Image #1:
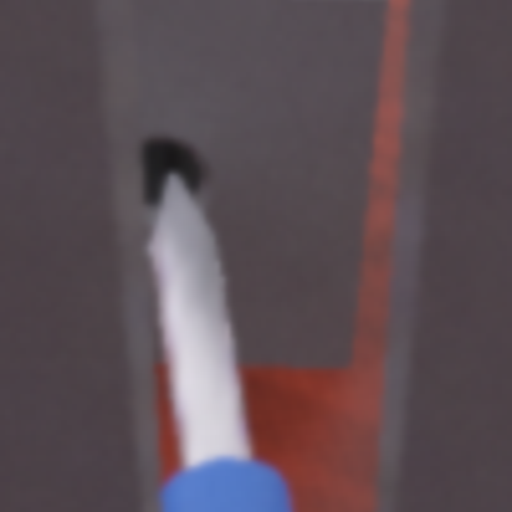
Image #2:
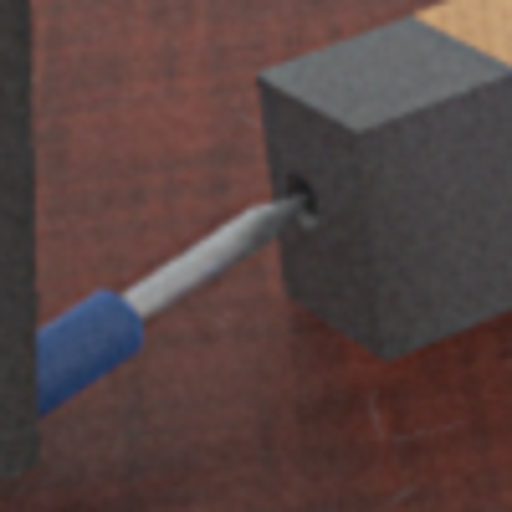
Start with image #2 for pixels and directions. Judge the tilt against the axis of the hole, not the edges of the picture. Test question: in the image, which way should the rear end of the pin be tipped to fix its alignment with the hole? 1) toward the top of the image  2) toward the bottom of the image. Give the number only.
1
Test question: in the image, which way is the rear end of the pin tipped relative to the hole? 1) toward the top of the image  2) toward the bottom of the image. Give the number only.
2
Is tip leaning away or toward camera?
away
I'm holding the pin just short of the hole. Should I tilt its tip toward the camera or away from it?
Toward the camera.
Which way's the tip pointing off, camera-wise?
Away from the camera.
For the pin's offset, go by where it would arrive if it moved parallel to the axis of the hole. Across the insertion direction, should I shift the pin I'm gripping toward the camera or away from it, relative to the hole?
I should shift it away from the camera.
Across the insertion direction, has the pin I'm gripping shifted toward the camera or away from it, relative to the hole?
It has shifted toward the camera.
